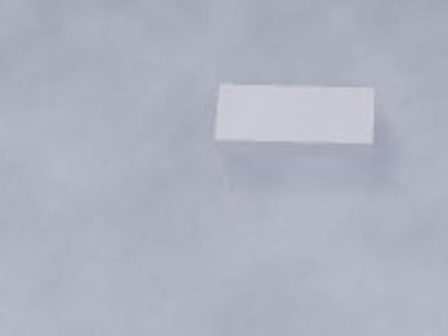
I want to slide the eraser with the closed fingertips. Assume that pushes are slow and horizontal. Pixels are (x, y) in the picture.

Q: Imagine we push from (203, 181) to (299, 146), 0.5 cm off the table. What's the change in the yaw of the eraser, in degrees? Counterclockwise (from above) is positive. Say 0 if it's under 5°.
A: 0
